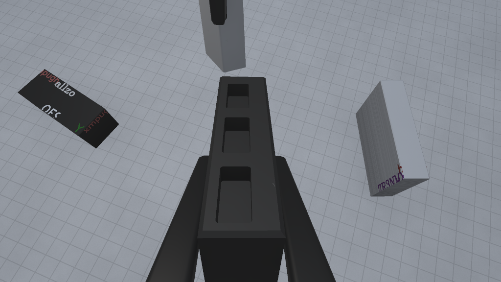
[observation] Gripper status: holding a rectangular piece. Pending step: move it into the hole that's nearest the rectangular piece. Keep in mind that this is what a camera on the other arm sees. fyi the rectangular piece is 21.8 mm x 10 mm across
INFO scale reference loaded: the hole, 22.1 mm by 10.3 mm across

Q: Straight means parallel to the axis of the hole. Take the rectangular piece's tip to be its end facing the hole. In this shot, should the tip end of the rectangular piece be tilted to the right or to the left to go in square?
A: It should be tilted to the left.
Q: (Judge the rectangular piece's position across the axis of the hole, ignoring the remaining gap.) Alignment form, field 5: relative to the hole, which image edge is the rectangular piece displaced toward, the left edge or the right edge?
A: Left edge
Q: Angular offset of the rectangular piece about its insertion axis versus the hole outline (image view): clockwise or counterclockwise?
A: counterclockwise
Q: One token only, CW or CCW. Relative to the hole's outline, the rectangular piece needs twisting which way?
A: CW
